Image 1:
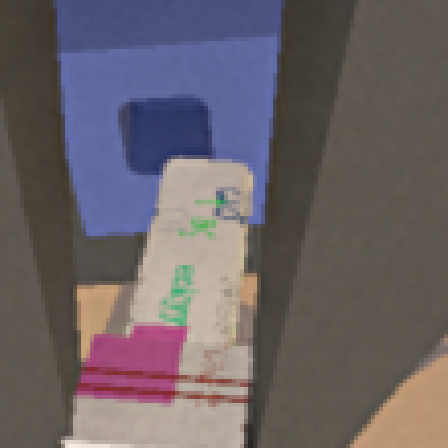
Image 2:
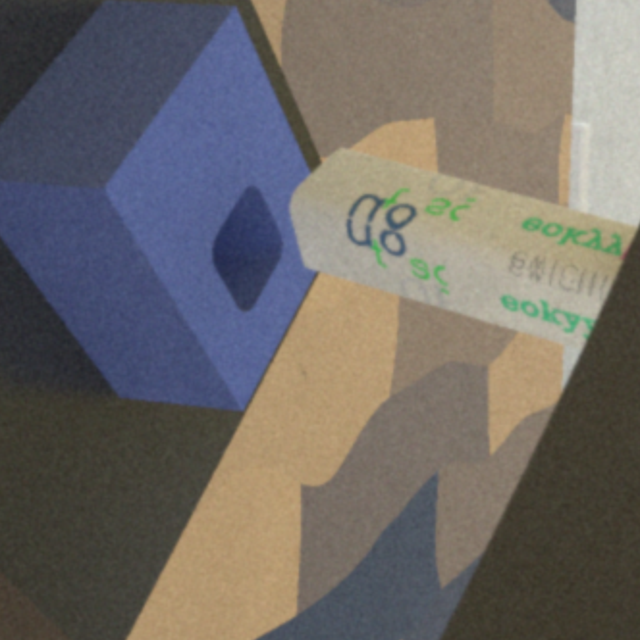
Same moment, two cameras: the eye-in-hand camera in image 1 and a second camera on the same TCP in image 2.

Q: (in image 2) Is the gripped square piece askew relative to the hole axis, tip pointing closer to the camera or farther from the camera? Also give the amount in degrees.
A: Farther, 5°
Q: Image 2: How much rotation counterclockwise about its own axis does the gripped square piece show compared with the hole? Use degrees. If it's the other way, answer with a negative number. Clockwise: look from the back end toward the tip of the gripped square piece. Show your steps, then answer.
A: Across its tip, its midline runs from [296, 238] to [355, 179]
Matched to the hole, that would run from [298, 243] to [353, 174]
So it's rolled about 8° clockwise
Final answer: -8
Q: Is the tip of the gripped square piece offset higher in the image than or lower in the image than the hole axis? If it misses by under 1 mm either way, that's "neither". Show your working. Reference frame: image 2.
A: Tip at [326, 208], hole at [249, 249]
Gap along the axis ≈ 9.3 mm
Pushed straight in, it lands at [242, 201]
Its miss has a component of 46.6 px up in the image
Scale that way ≈ 9.73 px/mm
Offset = 46.6 / 9.73 = 4.8 mm
Final answer: Higher
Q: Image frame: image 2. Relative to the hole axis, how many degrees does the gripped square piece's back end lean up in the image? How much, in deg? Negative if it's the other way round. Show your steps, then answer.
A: Tip at [326, 208]
20 mm back along its center line: [504, 258]
If it were straight, that would be at [516, 223]
The difference has a component of 36.3 px down in the image
At about 10.31 px/mm, that's 36.3 / 10.31 = 3.5 mm
Its back end leans asin(3.5 / 20) = 10° that way, so its tip points up in the image
Final answer: -10
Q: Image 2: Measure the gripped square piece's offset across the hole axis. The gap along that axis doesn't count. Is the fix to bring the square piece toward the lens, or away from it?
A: Away from the lens, 2.0 mm.
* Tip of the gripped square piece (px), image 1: [206, 200]
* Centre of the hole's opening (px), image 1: [166, 137]
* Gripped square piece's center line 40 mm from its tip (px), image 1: [168, 417]
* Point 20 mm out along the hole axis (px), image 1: [160, 250]
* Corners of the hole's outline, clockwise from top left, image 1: [114, 101], [206, 93], [215, 171], [128, 177]
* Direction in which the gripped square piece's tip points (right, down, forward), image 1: [0.09, -0.69, 0.72]
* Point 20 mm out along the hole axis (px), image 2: [430, 264]
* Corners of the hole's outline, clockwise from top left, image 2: [252, 175], [287, 246], [245, 321], [206, 251]
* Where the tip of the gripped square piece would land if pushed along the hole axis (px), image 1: [207, 150]
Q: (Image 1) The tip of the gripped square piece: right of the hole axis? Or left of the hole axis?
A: Right
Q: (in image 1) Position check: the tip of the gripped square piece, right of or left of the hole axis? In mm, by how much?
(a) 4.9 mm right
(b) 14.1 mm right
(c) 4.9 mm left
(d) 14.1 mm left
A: a
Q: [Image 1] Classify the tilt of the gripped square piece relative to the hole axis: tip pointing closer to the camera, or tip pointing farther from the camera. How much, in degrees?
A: Farther, 10°
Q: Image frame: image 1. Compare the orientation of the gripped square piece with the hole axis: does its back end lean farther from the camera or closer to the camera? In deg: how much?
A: Closer, 10°
